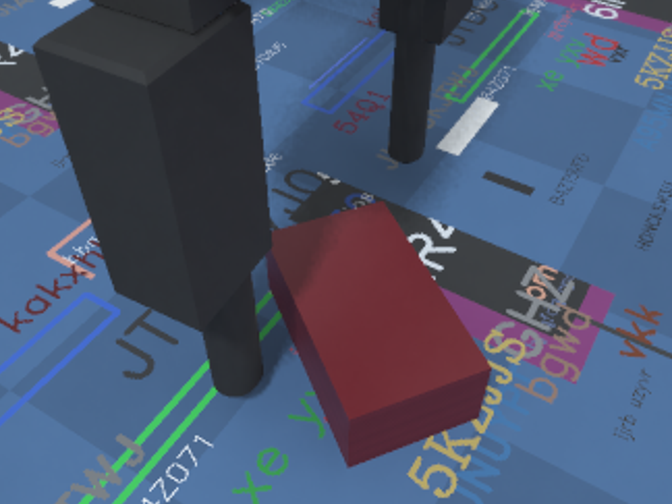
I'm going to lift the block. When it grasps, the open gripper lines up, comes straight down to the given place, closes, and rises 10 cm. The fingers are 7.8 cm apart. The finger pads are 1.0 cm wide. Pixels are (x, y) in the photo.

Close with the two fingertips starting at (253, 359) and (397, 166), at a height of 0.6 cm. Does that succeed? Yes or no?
No
